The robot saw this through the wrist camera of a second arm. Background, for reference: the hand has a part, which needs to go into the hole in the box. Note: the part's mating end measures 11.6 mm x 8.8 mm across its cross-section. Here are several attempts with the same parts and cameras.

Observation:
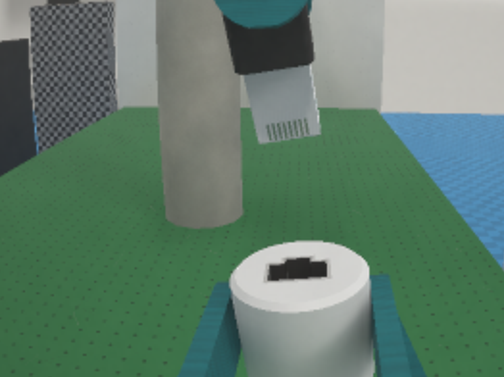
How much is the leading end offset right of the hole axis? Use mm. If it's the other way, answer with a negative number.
+1.3

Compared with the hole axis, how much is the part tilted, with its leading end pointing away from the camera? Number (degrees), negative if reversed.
+16

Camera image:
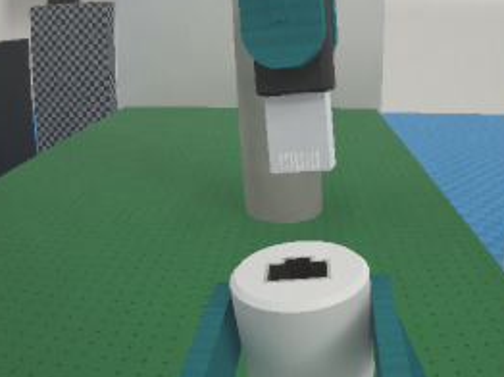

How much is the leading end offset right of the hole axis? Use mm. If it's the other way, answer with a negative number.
+3.3

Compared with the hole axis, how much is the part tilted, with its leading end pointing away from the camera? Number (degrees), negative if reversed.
-8

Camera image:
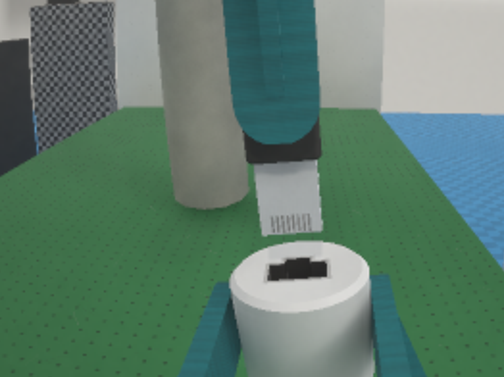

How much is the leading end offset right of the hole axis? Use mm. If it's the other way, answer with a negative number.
0.0

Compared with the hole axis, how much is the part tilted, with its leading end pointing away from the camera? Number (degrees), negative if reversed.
0

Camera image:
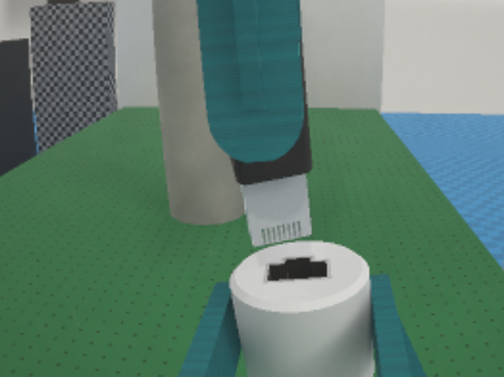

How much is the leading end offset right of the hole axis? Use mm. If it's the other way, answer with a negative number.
-2.7

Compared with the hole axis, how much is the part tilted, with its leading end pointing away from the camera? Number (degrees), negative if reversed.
+11

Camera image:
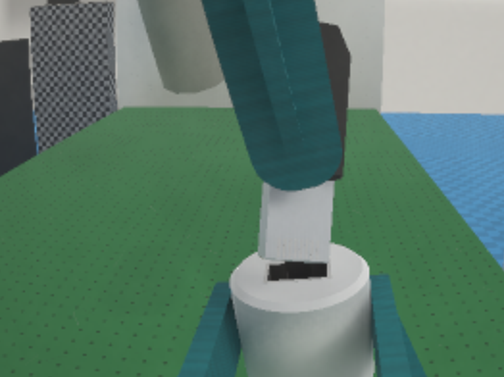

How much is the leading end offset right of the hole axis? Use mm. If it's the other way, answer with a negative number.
-0.7

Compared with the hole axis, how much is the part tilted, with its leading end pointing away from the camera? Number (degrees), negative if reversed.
-23

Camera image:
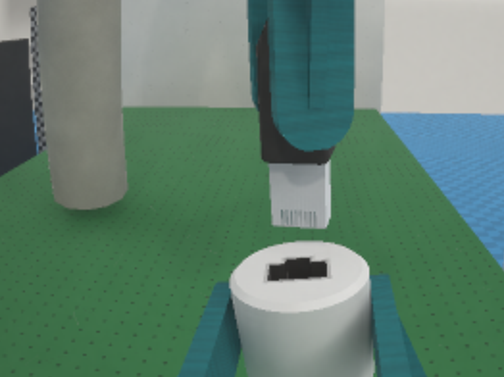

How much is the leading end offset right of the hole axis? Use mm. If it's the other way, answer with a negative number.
+2.1

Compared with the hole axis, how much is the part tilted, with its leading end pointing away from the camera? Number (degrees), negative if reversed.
+2

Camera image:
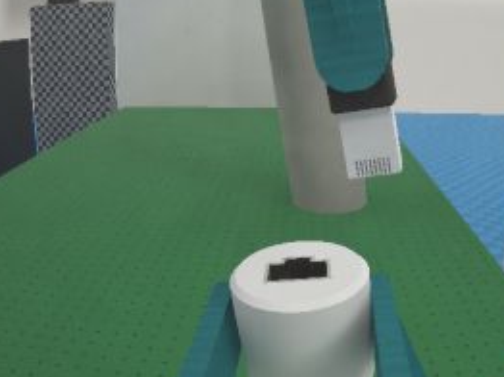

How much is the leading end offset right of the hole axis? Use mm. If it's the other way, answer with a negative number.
+18.3

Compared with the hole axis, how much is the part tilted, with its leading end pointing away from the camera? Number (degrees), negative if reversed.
-5

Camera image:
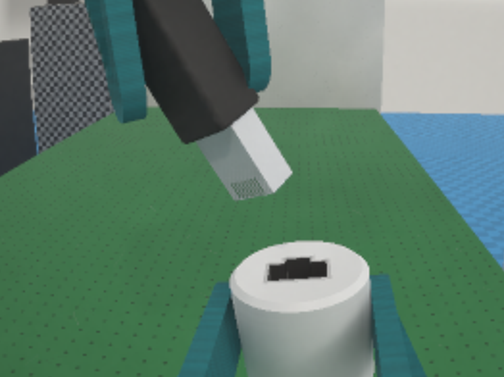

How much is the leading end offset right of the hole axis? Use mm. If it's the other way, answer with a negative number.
-4.8

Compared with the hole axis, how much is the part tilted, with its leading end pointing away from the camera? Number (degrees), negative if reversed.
+2
